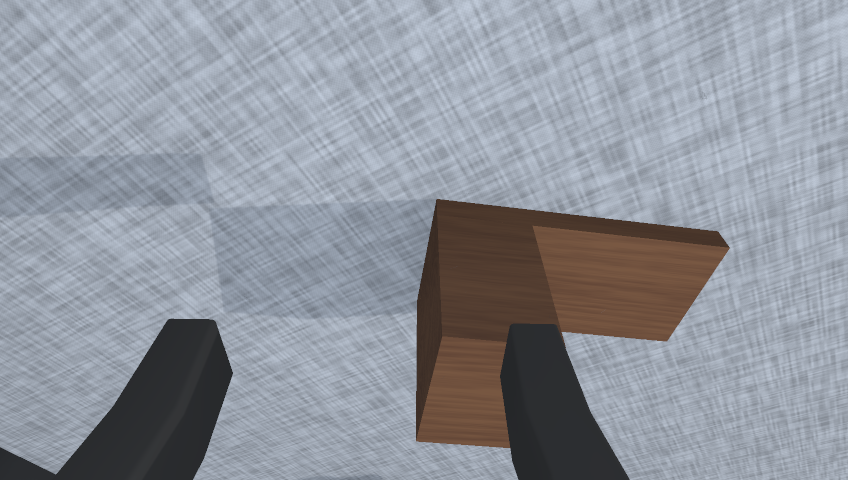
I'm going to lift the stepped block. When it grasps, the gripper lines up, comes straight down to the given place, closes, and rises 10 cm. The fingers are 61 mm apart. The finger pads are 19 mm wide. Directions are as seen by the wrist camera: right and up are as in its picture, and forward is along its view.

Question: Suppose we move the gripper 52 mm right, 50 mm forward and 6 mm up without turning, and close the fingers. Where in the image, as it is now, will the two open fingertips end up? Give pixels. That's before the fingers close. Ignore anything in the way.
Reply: [450, 295] and [642, 298]

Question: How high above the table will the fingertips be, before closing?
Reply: 35 mm

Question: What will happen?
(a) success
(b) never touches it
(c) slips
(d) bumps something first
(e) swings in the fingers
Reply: d

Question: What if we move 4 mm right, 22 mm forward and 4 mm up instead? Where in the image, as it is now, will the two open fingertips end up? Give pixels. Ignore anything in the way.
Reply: [272, 313] and [505, 317]

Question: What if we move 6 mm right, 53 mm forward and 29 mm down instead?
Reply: [306, 404] and [497, 406]

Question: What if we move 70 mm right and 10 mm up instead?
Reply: [547, 303] and [823, 307]

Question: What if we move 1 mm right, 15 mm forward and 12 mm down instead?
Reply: [252, 383] and [499, 386]

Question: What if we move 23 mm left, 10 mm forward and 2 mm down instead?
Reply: [142, 350] and [401, 354]

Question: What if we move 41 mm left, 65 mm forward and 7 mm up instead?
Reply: [177, 289] and [356, 292]

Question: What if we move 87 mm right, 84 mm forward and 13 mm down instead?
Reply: [538, 337] and [698, 339]
